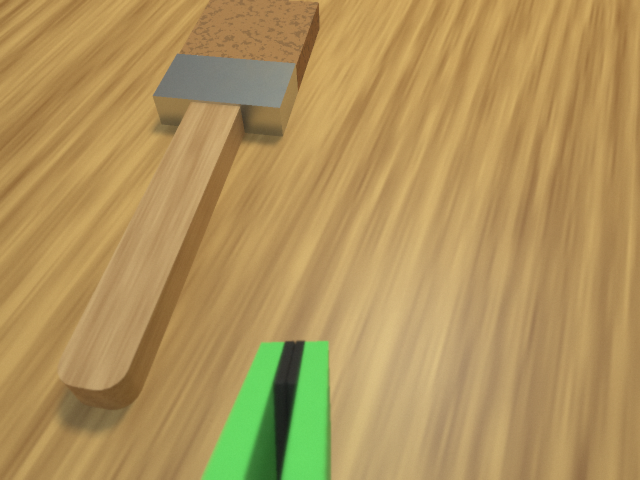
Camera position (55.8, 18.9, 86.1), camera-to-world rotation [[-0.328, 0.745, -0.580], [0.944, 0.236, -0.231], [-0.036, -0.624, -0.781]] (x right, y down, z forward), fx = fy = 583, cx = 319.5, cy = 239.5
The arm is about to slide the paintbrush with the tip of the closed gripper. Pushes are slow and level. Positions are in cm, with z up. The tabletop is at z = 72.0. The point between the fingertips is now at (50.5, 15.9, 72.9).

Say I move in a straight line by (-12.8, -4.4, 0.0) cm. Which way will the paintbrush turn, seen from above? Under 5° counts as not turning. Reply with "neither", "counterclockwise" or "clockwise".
neither
